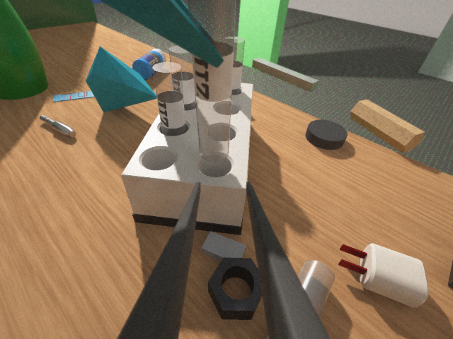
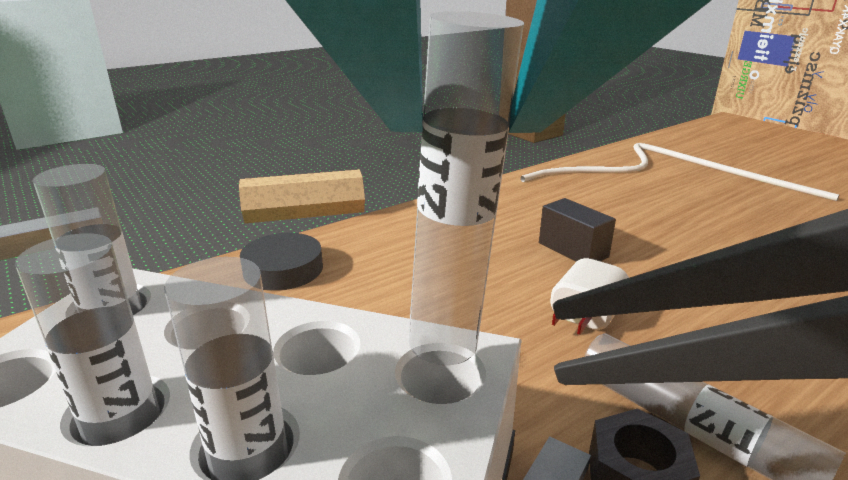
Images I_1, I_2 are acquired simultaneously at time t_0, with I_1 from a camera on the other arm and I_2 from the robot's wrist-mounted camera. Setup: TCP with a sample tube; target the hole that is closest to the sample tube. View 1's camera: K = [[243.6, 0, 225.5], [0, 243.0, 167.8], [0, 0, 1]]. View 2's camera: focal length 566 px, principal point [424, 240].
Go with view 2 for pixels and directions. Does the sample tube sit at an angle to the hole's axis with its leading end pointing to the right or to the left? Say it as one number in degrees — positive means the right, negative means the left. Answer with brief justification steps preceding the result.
Leading end at [442, 344]
50 mm back along its center line: [458, 192]
If it were straight, that would be at [445, 188]
The difference has a component of 12.7 px to the right
At about 3.91 px/mm, that's 12.7 / 3.91 = 3.2 mm
Its top leans asin(3.2 / 50) = 4° that way, so its leading end points to the left
So: -4

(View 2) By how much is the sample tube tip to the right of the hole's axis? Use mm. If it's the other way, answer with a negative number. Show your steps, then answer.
Leading end at [442, 344], hole at [440, 371]
Gap along the axis ≈ 11.3 mm
Pushed straight in, it lands at [442, 373]
Its miss has a component of 1.7 px to the right
Scale that way ≈ 3.24 px/mm
Offset = 1.7 / 3.24 = 0.5 mm
So: 0.5

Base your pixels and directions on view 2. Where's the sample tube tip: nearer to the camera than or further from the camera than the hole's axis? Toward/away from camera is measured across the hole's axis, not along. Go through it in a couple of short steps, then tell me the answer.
View 2: leading end at [442, 344], hole at [440, 371]
View 1: leading end at [214, 152], hole at [215, 163]
Let g be the gap along the axis, d the offset away from view 2's camera, and s the offset to the right in view 2
s ≈ 0.5 mm
In view 2 it looks 7.9 mm out along the axis: 0.76 g + 0.65 d = 7.9
In view 1 it looks -0.9 mm across the axis (right is positive): 0.99 d + 0.13 s = -0.9
Solving: g = 11.2 mm, d = -1.0 mm
So: nearer

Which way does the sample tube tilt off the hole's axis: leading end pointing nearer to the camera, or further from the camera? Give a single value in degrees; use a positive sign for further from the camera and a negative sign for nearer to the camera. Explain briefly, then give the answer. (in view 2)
If it were straight, the sample tube would be seen about 52° from end-on
It's seen about 50° from end-on
Its top leans 52 - 50 = 2° nearer to the camera, so its leading end points further from the camera
So: 2

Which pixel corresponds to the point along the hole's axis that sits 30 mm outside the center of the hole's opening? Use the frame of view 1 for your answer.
[216, 128]

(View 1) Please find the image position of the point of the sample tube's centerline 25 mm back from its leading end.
[213, 122]

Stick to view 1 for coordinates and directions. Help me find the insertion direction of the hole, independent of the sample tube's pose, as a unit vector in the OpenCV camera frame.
[-0.05, 0.73, 0.68]

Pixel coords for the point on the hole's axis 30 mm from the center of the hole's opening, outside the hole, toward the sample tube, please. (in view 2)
[441, 289]

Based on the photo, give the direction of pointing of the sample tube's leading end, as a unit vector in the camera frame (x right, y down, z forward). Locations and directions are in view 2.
[-0.06, 0.87, 0.50]

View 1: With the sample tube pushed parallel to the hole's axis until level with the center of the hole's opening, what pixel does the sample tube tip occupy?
[213, 164]

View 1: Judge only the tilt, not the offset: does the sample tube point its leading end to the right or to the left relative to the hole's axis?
right

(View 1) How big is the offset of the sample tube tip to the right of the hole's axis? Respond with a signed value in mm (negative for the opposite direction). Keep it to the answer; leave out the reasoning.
-0.9

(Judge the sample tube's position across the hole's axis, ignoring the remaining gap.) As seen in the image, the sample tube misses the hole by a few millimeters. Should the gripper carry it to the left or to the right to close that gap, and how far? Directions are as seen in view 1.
To the right, 0.9 mm
